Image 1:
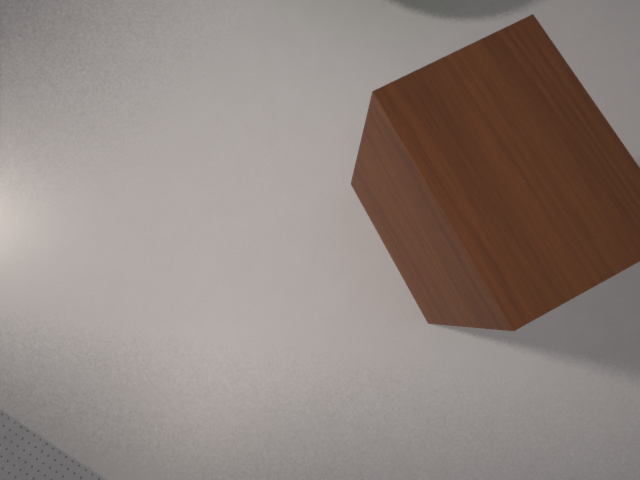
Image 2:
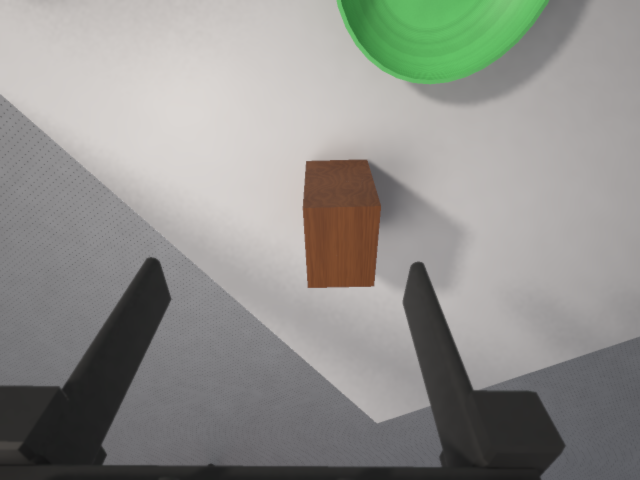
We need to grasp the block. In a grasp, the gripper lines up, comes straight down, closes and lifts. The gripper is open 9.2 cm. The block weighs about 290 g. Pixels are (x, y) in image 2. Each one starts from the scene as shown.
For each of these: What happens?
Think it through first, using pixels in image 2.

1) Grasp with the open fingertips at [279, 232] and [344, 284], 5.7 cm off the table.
Way in: clear.
The fingers overlap it by 3.7 cm from their tips.
They meet a corner or a slope.
That's too steep for friction to hold.
Answer: It slips out as the fingers close.

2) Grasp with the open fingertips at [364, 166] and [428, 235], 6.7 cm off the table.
Way in: clear.
The fingers overlap it by 2.6 cm from their tips.
They only catch its edge, so the first finger pushes it aside.
Answer: A finger catches its edge, and pushes it aside.

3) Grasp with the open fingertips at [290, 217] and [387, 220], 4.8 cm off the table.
Way in: clear.
The fingers overlap it by 4.5 cm from their tips.
Width at the pads: 6.1 cm
Once gripped, the pads press on it head-on.
Weight: about 290 g
Center of mass: [338, 221], 0.3 cm horizontally from the middle of where it's gripped
The pads can hold that.
Answer: It's held firmly, and lifts cleanly.
